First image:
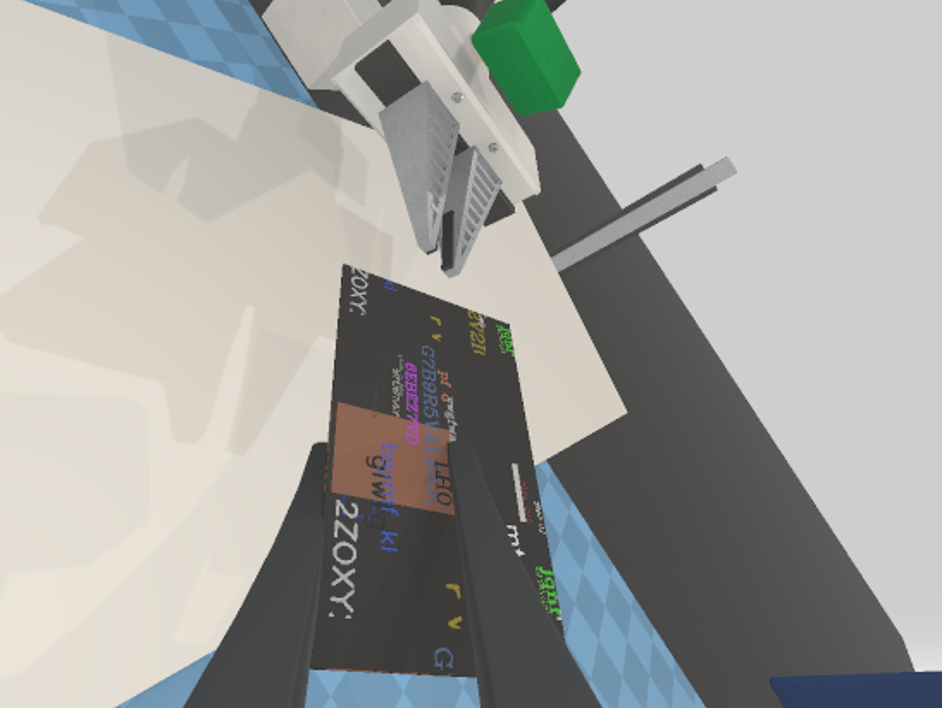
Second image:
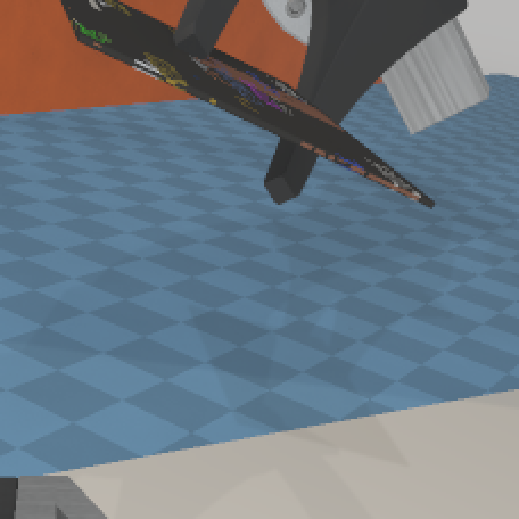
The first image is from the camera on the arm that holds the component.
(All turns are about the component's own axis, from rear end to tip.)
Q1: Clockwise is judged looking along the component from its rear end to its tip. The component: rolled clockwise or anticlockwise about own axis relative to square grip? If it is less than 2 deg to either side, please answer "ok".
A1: clockwise
